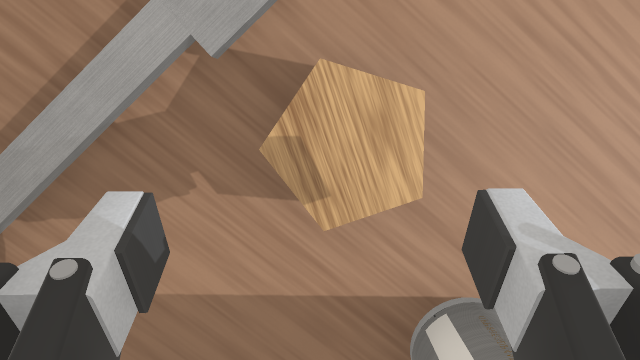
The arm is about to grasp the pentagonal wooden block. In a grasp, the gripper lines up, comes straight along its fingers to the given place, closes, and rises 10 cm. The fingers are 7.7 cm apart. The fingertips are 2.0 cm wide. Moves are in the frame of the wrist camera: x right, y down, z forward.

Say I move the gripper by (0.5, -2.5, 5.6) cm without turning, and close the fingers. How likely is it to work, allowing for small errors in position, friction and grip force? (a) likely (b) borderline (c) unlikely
a

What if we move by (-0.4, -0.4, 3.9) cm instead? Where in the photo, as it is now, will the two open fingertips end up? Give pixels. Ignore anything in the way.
(192, 198) and (416, 196)

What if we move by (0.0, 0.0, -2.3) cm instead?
(120, 234) and (507, 231)

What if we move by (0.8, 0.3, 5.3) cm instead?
(237, 216) and (441, 214)
